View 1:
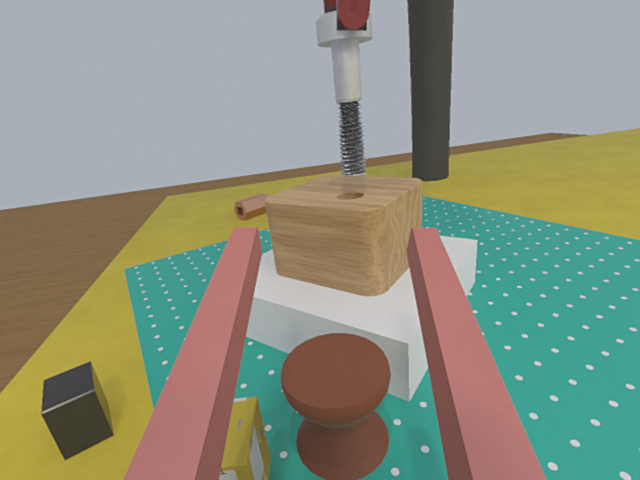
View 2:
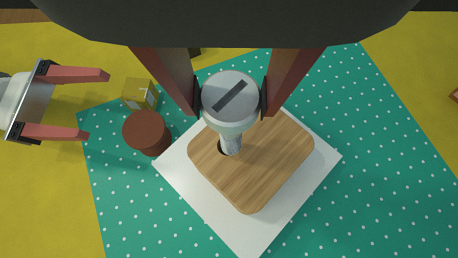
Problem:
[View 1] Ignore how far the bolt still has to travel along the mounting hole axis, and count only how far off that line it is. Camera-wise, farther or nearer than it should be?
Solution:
Farther

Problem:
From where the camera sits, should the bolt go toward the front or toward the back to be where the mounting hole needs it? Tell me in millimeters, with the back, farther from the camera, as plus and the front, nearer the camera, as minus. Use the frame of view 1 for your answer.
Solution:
-4.1 mm

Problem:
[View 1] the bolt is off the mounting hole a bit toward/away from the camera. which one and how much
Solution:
away, 4.1 mm

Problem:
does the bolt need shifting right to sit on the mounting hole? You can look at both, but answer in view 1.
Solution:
no

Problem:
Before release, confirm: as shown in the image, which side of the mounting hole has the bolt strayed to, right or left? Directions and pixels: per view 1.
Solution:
Right
